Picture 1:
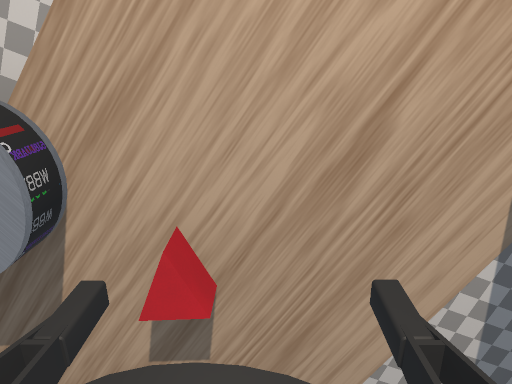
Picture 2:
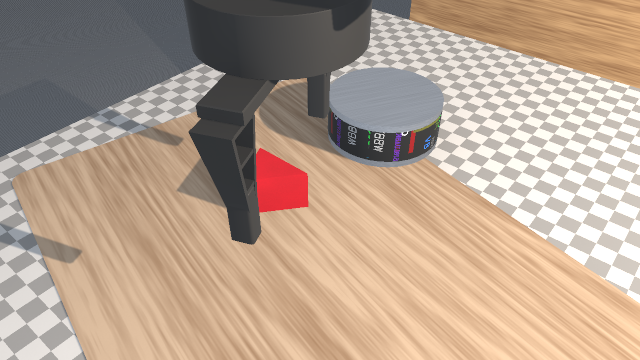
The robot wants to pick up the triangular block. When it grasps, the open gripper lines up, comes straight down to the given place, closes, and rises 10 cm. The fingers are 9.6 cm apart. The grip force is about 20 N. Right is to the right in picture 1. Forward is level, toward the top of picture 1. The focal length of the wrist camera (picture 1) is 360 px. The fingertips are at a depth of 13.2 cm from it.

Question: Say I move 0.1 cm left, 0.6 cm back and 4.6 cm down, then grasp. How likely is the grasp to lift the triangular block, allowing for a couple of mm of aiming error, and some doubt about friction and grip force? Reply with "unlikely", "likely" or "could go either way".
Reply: unlikely

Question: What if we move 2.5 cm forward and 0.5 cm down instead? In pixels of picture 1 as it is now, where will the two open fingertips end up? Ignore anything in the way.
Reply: [104, 225] and [373, 223]

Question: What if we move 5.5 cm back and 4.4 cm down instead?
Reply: [155, 331] and [335, 331]

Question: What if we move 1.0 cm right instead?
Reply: [136, 293] and [399, 292]

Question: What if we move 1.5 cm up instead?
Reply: [89, 320] and [383, 320]

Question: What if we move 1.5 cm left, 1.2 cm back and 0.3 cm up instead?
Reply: [70, 323] and [328, 323]

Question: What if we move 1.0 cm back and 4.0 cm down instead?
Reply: [144, 261] and [344, 260]

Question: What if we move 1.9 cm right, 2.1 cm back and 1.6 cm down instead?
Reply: [174, 312] and [399, 311]
